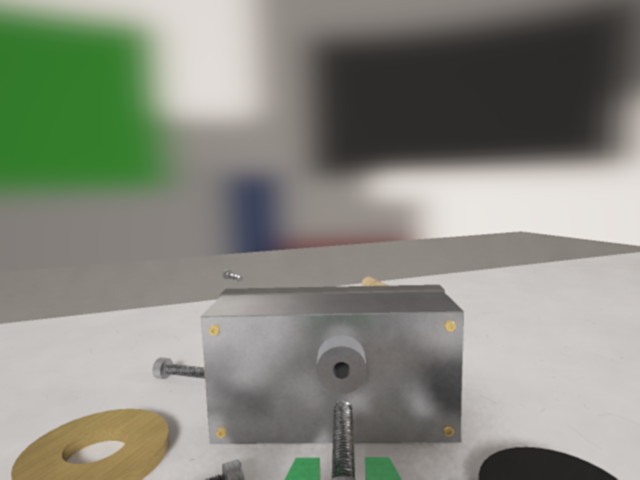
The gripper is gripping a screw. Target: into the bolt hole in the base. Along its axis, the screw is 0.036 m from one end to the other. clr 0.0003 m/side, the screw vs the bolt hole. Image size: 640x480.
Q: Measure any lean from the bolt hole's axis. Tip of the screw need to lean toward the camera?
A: No
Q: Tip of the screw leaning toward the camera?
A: Yes
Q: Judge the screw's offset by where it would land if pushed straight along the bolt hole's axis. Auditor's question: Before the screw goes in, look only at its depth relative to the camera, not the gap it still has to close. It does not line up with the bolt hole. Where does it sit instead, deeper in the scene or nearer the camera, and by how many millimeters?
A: Deeper in the scene, 0.6 mm
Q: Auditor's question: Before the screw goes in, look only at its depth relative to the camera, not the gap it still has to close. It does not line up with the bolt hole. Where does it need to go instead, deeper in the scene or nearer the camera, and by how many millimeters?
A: Nearer the camera, 0.6 mm
